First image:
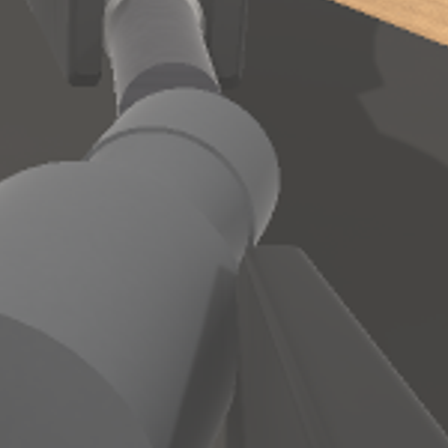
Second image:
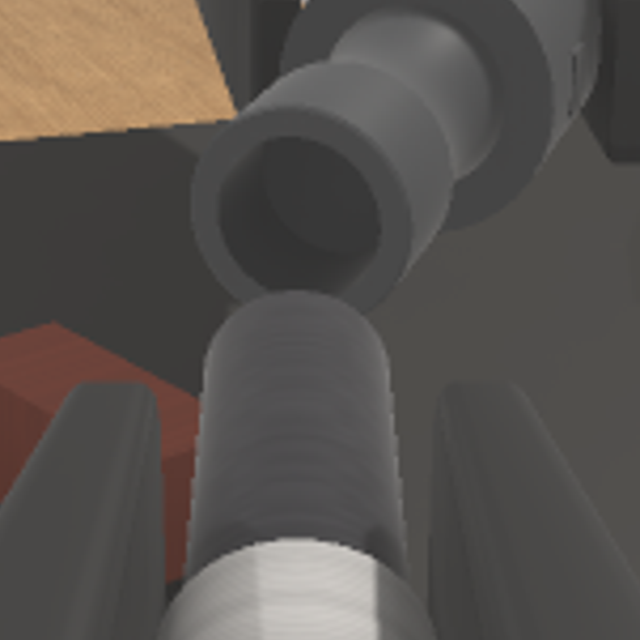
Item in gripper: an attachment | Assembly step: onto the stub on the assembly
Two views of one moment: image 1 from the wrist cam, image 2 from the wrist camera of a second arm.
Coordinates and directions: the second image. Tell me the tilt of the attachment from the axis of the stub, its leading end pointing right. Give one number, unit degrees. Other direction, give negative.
-19
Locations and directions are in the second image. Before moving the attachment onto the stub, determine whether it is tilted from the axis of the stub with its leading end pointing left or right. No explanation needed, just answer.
Left
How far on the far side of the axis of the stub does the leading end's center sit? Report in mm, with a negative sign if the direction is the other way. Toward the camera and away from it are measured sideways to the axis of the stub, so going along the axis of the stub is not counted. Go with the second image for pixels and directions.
-2
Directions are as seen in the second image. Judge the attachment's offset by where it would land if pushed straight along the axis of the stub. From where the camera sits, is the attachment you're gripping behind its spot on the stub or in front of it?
In front
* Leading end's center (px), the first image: (190, 174)
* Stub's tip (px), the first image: (171, 112)
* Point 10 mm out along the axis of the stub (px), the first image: (178, 144)
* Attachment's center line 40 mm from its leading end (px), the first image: (57, 364)
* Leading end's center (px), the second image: (298, 220)
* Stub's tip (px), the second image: (296, 376)
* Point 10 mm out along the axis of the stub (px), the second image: (296, 314)
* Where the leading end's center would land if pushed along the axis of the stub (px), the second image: (298, 348)
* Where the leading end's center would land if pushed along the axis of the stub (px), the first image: (171, 96)
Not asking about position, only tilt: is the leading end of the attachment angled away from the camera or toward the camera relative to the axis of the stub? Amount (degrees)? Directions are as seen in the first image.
Away, 6 deg
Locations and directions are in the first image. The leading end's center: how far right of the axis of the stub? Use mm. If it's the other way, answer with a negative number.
0
